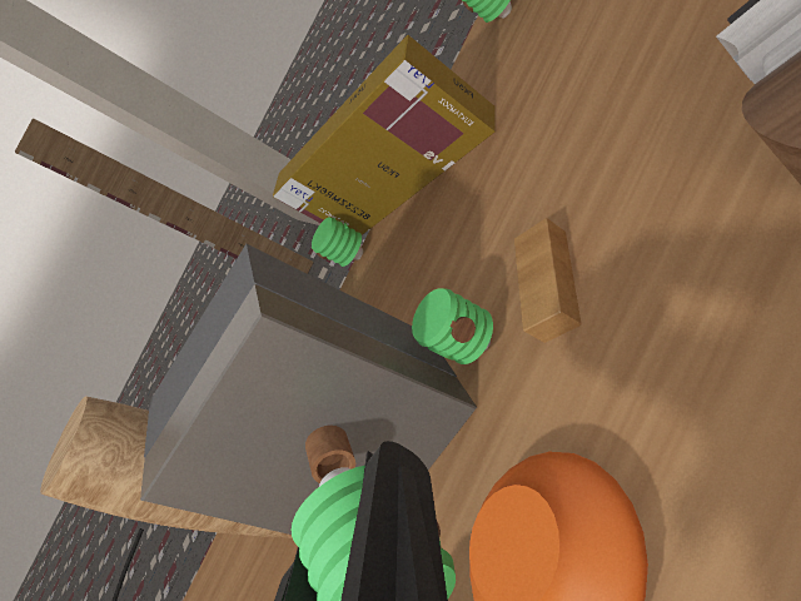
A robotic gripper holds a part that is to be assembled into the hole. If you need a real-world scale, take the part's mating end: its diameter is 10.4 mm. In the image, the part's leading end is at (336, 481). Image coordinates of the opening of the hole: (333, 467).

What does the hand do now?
Swing the part's rear end 8° left and 8° toward the camera, pivoting on its tip. Move the part 56 mm away from the camera. Then push it straight in.

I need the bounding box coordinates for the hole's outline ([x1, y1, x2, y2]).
[317, 454, 350, 480]

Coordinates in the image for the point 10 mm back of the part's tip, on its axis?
(354, 517)

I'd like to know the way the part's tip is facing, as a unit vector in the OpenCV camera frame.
[-0.45, -0.51, 0.73]

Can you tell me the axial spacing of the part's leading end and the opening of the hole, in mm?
61 mm

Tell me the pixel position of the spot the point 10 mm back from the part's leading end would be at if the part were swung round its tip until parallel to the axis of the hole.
(347, 516)

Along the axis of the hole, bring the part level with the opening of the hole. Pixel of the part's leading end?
(295, 340)
